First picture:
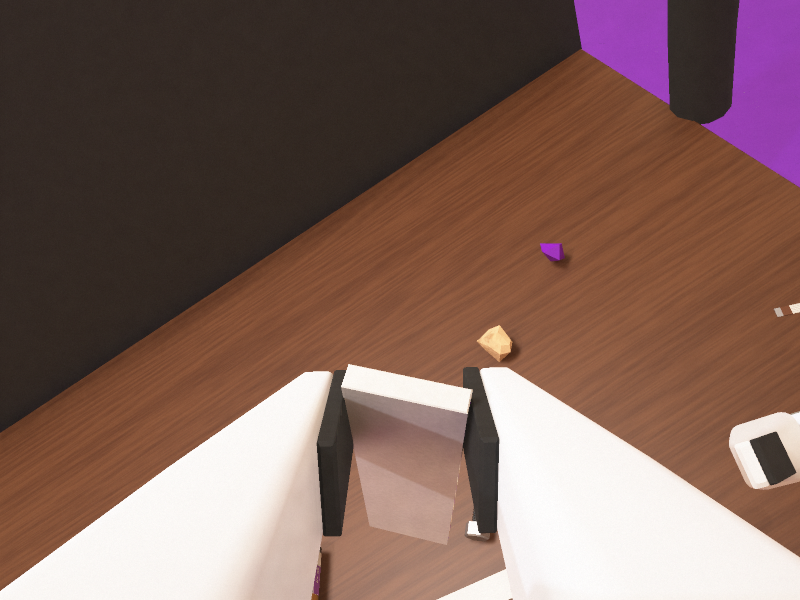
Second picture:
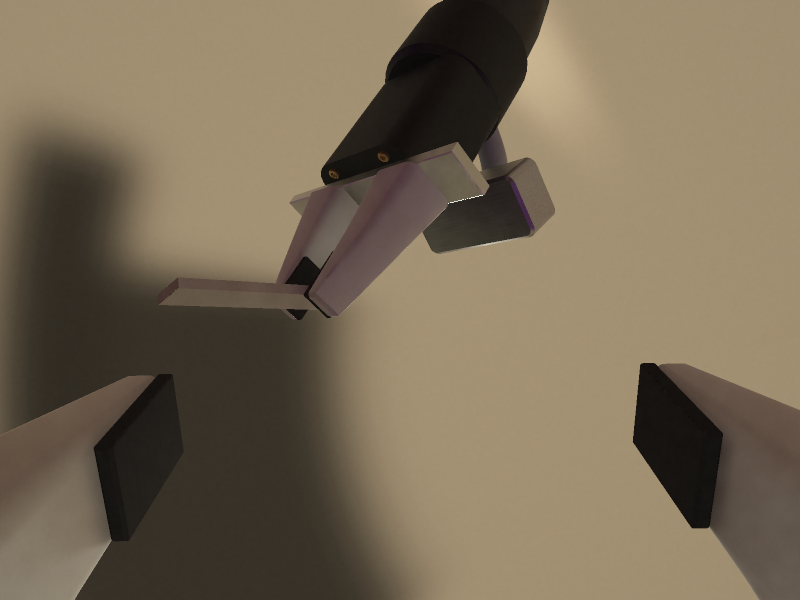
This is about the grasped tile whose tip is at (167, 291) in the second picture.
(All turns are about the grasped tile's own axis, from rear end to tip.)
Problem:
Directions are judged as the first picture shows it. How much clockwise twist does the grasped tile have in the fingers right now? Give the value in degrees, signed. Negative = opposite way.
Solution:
14.6
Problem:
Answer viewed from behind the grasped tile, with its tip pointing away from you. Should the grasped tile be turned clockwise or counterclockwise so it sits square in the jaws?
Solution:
Counterclockwise
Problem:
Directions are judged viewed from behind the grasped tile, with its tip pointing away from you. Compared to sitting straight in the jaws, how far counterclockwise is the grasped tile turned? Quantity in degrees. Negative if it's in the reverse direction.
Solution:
-14.6
